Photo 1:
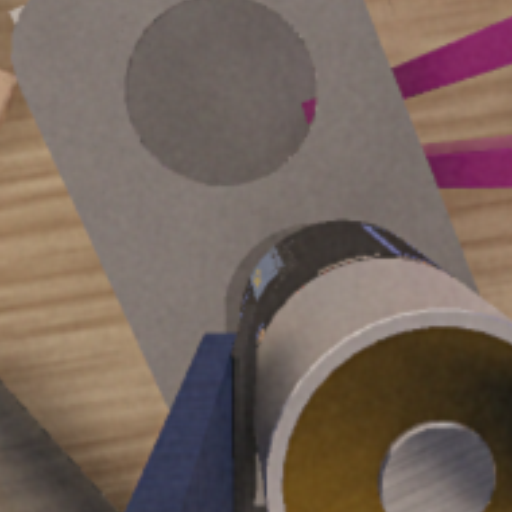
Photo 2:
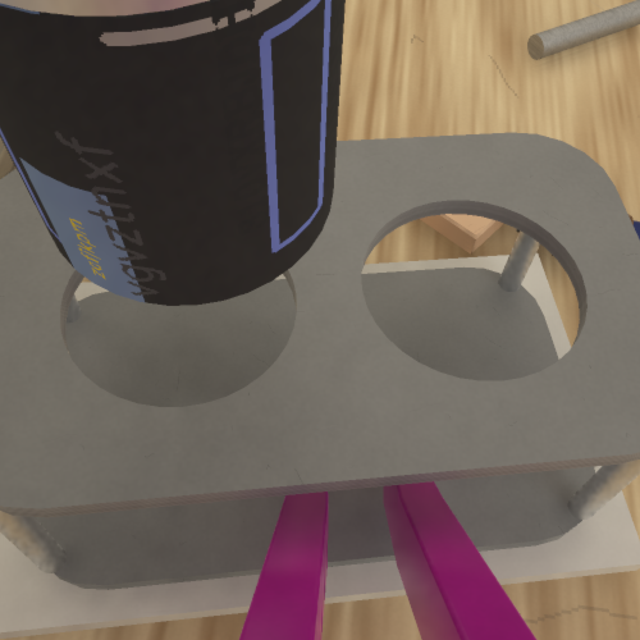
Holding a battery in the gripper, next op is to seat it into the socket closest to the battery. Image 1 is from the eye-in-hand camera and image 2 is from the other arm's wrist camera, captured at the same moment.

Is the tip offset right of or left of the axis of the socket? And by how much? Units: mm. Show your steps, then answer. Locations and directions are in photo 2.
Tip at (190, 185), socket at (179, 303)
Gap along the axis ≈ 28.9 mm
Pushed straight in, it lands at (210, 326)
Its miss has a component of 26.4 px right
Scale that way ≈ 6.67 px/mm
Offset = 26.4 / 6.67 = 4.0 mm
Answer: Right, 4.0 mm

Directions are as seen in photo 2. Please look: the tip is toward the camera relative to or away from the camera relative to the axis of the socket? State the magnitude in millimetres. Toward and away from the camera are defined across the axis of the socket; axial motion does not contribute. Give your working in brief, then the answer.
Photo 2: tip at (190, 185), socket at (179, 303)
Photo 1: tip at (341, 320), socket at (316, 313)
Let g be the gap along the axis, d the offset away from photo 2's camera, and s the offset to the right in photo 2
s ≈ 4.0 mm
In photo 2 it looks 13.0 mm out along the axis: 0.6 g + 0.8 d - 0.02 s = 13.0
In photo 1 it looks 3.7 mm across the axis (right is positive): -0.95 d - 0.3 s = 3.7
Solving: g = 28.7 mm, d = -5.2 mm
Answer: Toward, 5.2 mm

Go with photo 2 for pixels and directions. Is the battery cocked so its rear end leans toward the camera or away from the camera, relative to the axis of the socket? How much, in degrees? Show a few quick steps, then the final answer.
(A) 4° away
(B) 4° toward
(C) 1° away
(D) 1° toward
If it were straight, the battery would be seen about 46° from end-on
It's seen about 42° from end-on
Its rear end leans 46 - 42 = 4° toward the camera, so its tip points away from the camera
Answer: B
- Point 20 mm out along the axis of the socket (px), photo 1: (322, 341)
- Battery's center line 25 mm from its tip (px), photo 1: (368, 365)
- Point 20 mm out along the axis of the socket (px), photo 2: (161, 211)
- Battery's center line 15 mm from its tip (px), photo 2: (168, 79)
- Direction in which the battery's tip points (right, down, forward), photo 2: [-0.01, 0.45, 0.89]
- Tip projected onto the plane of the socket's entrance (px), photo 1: (330, 283)
